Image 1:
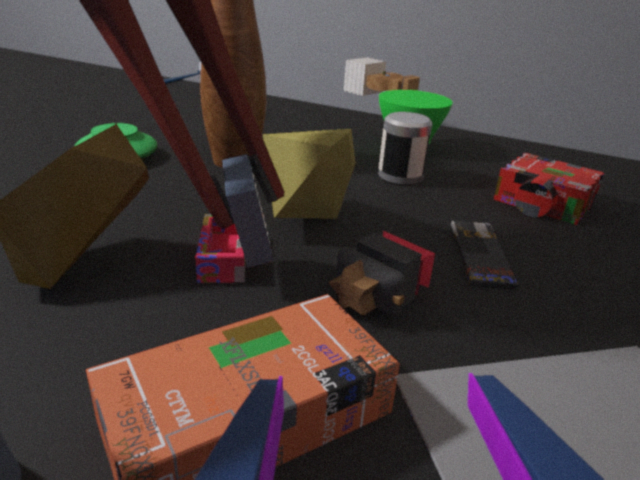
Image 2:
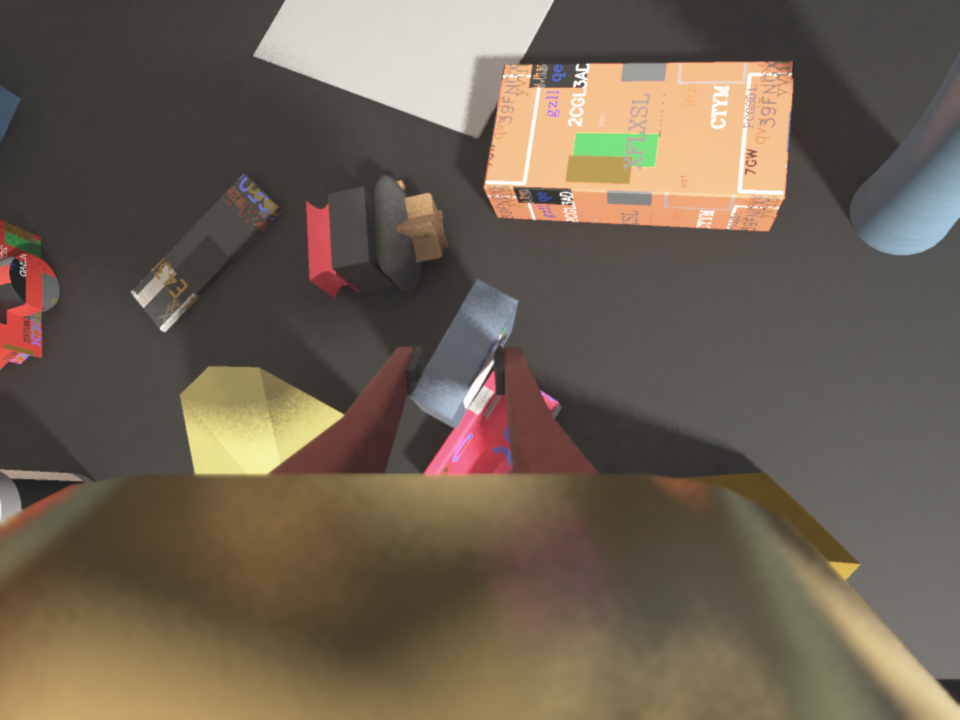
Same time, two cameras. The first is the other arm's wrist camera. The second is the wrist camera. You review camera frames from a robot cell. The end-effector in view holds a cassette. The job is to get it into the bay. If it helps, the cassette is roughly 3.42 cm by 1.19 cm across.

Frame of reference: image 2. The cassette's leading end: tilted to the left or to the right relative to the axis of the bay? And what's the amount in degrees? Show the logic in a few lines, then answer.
Leading end at [467, 370]
30 mm back along its center line: [465, 352]
If it were straight, that would be at [439, 348]
The difference has a component of 25.4 px to the right
At about 3.72 px/mm, that's 25.4 / 3.72 = 6.8 mm
Its tail end leans asin(6.8 / 30) = 13° that way, so its leading end points to the left
Answer: 13 degrees left

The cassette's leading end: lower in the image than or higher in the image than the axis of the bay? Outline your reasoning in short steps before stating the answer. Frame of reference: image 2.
Leading end at [467, 370], bay at [485, 442]
Gap along the axis ≈ 2.5 mm
Pushed straight in, it lands at [469, 372]
Its miss has a component of 70.5 px toward the top of the picture
Scale that way ≈ 3.27 px/mm
Offset = 70.5 / 3.27 = 21.6 mm
Answer: higher

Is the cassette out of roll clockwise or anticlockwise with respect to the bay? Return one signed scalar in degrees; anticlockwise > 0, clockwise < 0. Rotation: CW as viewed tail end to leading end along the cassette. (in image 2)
+6

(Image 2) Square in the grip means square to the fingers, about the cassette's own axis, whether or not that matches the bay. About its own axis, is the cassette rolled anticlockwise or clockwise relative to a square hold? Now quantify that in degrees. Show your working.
Across its leading end, its midline runs from [452, 362] to [482, 379]
Square in the fingers, that would run from [449, 370] to [485, 370]
So it's rolled about 29° clockwise
Answer: 29 degrees clockwise

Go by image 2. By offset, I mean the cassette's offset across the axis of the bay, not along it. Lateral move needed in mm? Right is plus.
5.2 mm

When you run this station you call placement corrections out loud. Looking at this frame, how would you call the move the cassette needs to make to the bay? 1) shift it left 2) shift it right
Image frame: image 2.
2

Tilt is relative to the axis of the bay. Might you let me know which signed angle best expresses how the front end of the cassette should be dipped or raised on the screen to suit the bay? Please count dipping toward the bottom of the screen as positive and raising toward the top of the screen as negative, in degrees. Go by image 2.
+3°

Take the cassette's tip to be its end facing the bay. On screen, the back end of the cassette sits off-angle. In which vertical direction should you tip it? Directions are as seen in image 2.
Up
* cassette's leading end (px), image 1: [257, 243]
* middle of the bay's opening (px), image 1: [223, 233]
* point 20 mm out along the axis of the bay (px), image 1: [221, 196]
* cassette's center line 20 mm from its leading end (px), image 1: [247, 207]
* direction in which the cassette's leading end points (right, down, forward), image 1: [0.15, 0.81, 0.57]
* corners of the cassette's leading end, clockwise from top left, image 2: [478, 316], [509, 332], [456, 427], [424, 409]
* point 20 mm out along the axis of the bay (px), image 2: [469, 435]
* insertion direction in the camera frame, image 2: [0.23, 0.21, 0.95]
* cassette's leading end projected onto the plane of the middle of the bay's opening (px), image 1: [257, 248]
